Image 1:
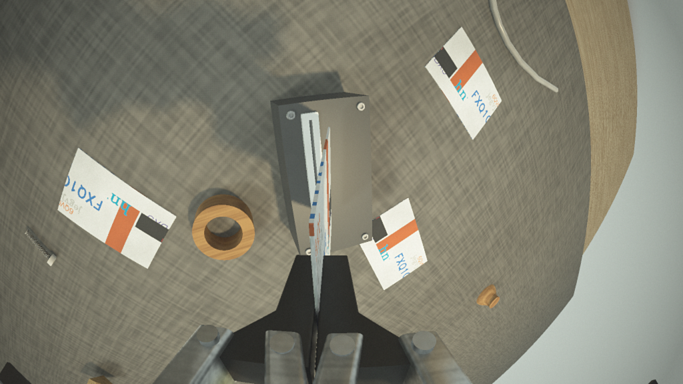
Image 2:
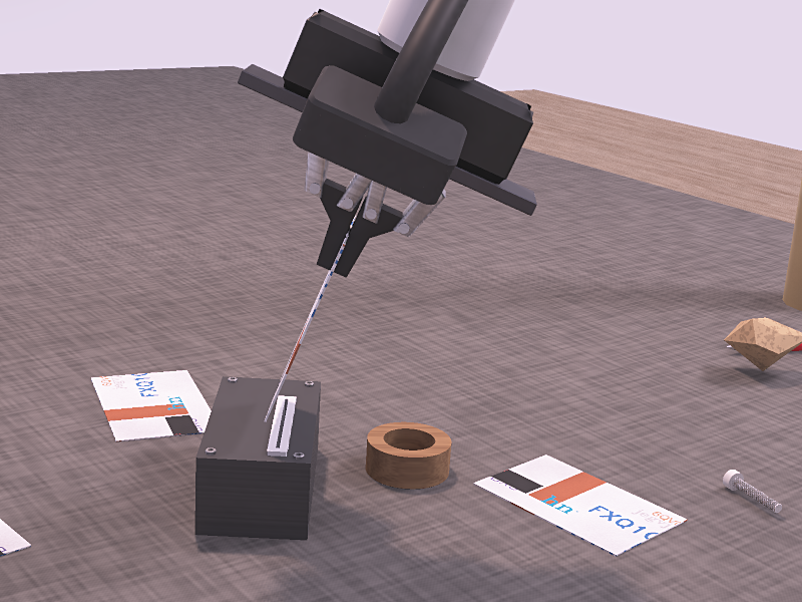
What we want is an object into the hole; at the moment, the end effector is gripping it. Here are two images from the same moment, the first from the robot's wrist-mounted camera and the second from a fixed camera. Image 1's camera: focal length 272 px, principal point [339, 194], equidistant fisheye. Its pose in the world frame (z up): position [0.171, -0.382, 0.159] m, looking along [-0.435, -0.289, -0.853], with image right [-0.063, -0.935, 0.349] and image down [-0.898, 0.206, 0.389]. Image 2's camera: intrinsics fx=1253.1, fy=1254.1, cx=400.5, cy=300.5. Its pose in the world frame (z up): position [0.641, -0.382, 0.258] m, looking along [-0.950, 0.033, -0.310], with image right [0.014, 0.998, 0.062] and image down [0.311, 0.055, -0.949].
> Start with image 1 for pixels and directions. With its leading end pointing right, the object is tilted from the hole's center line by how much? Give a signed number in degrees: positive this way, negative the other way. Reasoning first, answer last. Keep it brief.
Leading end at [329, 180]
50 mm back along its center line: [325, 236]
If it were straight, that would be at [375, 229]
The difference has a component of 48.3 px left
At about 2.76 px/mm, that's 48.3 / 2.76 = 17.5 mm
Its tail end leans asin(17.5 / 50) = 20° that way, so its leading end points right
Answer: 20
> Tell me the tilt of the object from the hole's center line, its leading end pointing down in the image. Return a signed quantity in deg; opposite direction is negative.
-1
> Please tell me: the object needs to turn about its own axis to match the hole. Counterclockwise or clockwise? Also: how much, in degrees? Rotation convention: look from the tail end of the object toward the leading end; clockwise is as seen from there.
counterclockwise, 4 degrees
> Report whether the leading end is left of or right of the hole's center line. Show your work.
Leading end at [329, 180], hole at [315, 171]
Gap along the axis ≈ 10.3 mm
Pushed straight in, it lands at [323, 173]
Its miss has a component of 8.1 px right
Scale that way ≈ 1.82 px/mm
Offset = 8.1 / 1.82 = 4.5 mm
Answer: right
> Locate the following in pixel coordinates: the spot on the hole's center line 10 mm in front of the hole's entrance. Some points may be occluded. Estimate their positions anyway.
[321, 177]
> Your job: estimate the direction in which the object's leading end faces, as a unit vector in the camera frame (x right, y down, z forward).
[0.00, -0.43, 0.90]
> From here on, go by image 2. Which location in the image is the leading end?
[273, 398]
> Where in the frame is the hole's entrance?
[282, 422]
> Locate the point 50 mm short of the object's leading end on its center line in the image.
[317, 302]
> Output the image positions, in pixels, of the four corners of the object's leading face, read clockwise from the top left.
[280, 378], [282, 379], [266, 421], [264, 420]
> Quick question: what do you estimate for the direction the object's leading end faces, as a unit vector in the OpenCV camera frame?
[-0.41, 0.87, 0.29]
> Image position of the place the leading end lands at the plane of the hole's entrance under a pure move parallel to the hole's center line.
[273, 419]
